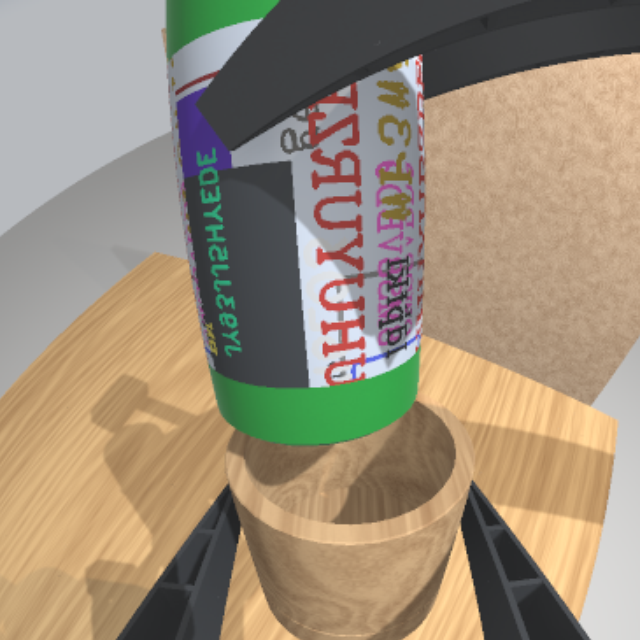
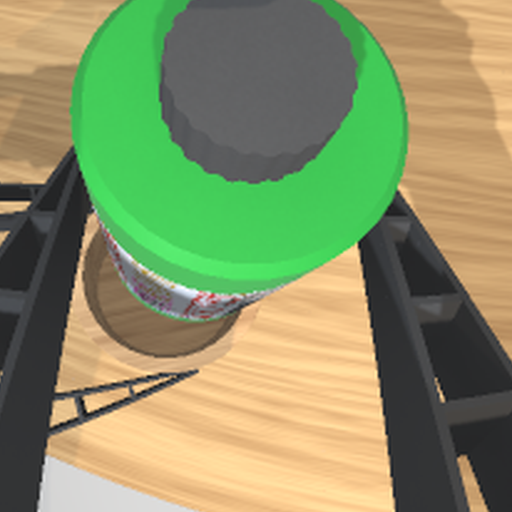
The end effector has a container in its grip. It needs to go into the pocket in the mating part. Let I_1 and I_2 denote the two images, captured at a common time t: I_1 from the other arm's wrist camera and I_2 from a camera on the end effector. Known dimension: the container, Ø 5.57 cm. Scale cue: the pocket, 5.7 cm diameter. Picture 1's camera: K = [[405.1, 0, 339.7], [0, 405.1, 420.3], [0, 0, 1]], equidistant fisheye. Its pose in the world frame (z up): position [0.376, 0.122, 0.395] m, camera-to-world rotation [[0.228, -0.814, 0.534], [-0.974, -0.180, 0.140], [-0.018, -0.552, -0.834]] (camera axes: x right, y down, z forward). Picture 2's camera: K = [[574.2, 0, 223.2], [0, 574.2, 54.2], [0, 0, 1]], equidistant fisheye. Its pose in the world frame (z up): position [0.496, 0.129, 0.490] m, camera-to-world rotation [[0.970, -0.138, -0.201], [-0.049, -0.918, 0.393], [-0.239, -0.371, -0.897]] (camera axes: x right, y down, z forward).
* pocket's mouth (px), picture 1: [349, 441]
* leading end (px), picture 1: [317, 389]
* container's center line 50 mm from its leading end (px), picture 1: [303, 205]
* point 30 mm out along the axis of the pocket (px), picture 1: [348, 338]
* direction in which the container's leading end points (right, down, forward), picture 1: [0.04, 0.83, 0.56]
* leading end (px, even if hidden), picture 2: [194, 239]
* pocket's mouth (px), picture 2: [165, 276]
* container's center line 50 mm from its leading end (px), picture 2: [209, 199]
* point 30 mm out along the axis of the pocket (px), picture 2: [165, 264]
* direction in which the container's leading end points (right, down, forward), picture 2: [-0.12, 0.50, 0.86]
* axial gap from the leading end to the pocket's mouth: 9.2 mm
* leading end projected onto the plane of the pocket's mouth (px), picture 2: [193, 243]
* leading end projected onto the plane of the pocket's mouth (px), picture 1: [319, 416]
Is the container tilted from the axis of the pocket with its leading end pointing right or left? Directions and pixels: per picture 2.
left
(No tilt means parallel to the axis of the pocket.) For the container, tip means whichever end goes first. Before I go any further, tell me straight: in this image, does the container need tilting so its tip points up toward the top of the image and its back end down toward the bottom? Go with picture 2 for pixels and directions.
Yes
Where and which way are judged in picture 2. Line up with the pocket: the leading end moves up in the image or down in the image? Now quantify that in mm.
down, 11.7 mm
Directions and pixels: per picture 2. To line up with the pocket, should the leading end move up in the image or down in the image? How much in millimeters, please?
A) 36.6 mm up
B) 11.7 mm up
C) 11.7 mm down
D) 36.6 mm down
C
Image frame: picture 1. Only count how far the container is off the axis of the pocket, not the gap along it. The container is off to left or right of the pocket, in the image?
Left
